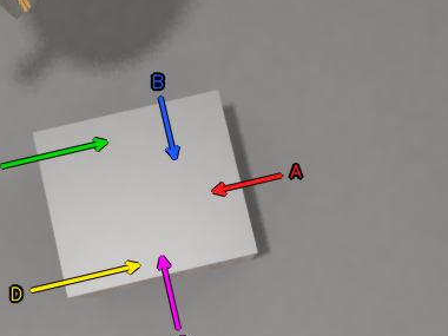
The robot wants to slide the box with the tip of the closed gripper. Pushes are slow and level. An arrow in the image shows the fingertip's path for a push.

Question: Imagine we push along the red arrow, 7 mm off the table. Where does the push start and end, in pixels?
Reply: From (280, 175) to (214, 191)

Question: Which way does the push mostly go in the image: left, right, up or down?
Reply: left

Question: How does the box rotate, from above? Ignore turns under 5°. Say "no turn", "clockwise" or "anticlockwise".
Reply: no turn
